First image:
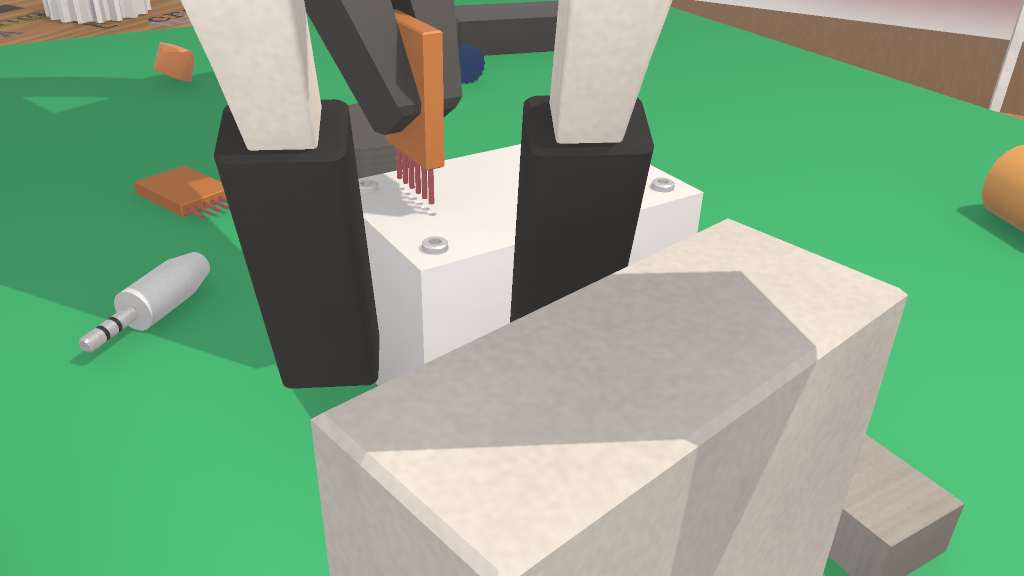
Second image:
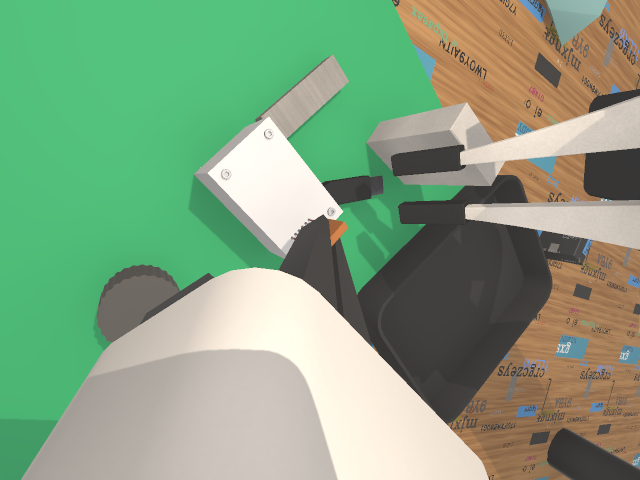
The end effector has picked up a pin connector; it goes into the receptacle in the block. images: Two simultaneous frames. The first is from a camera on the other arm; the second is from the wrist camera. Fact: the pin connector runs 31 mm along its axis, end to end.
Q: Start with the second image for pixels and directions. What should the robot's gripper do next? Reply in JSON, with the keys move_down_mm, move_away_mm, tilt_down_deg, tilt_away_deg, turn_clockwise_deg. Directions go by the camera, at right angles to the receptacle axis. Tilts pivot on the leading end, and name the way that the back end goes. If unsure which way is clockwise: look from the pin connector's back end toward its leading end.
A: {"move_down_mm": 0.0, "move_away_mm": 0.0, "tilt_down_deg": 0, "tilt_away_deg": 0, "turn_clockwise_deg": 0}
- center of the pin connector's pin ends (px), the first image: (415, 190)
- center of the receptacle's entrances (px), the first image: (415, 200)
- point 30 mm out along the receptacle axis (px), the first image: (409, 36)
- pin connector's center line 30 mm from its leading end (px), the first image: (409, 24)
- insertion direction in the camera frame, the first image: [-0.02, 0.86, 0.51]
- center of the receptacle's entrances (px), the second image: (300, 228)
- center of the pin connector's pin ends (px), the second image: (302, 229)
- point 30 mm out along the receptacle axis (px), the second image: (331, 237)
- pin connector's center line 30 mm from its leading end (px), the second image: (333, 238)
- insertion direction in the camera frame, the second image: [-0.48, -0.15, 0.86]
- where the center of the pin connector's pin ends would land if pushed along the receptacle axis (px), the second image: (300, 229)
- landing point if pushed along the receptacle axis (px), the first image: (415, 200)
